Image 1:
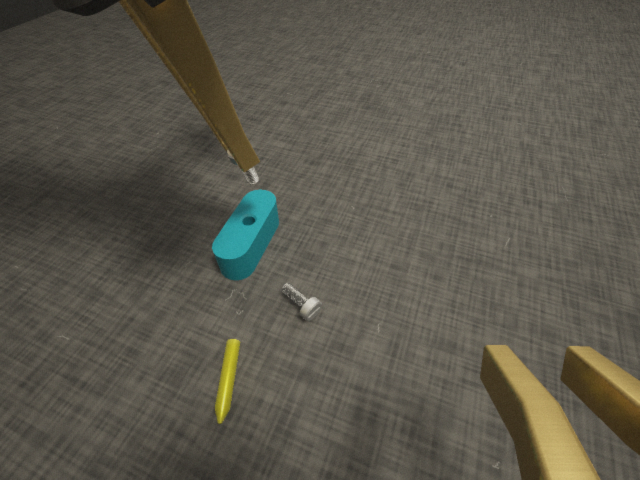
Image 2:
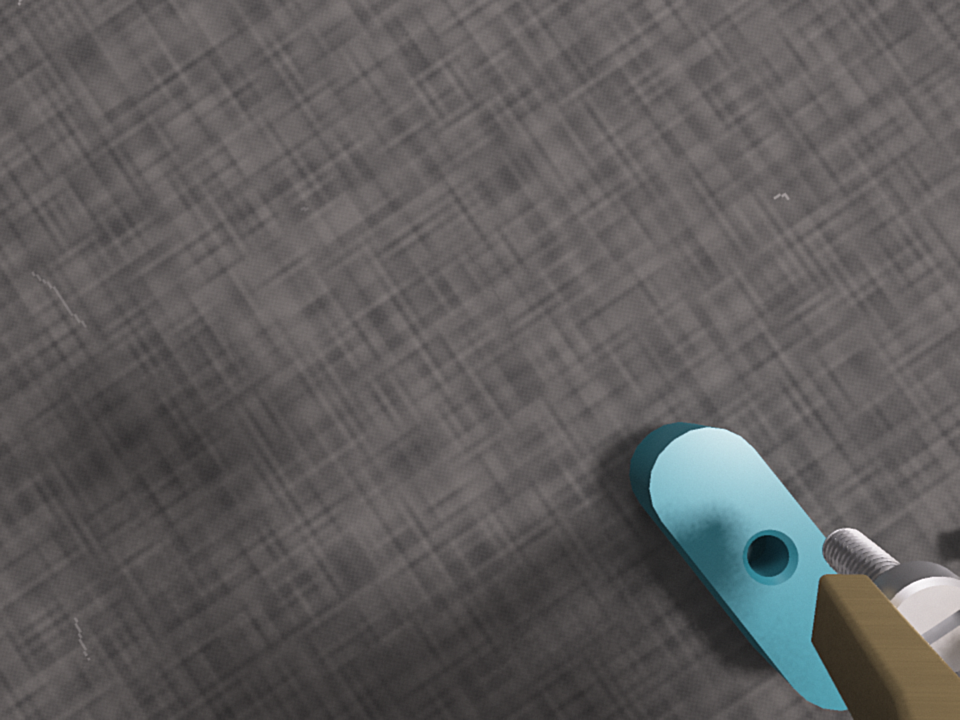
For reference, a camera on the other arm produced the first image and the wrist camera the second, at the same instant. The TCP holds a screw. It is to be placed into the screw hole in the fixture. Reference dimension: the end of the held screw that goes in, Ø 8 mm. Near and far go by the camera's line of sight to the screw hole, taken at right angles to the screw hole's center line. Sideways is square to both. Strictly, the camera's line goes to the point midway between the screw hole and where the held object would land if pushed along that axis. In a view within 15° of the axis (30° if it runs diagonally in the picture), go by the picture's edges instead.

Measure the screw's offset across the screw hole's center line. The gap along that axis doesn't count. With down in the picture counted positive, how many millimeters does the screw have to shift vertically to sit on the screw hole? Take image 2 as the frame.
8.4 mm
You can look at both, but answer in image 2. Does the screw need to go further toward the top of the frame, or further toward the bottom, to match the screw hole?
Further toward the bottom
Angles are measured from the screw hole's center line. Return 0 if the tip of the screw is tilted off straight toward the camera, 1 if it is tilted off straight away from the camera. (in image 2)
0
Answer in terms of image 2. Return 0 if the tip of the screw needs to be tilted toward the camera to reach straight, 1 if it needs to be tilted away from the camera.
1
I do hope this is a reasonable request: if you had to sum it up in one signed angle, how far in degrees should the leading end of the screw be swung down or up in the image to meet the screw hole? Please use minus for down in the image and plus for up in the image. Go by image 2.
-9.8°
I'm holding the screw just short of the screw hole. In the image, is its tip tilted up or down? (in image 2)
Up
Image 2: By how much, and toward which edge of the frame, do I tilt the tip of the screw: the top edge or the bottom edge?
9.8° toward the bottom edge
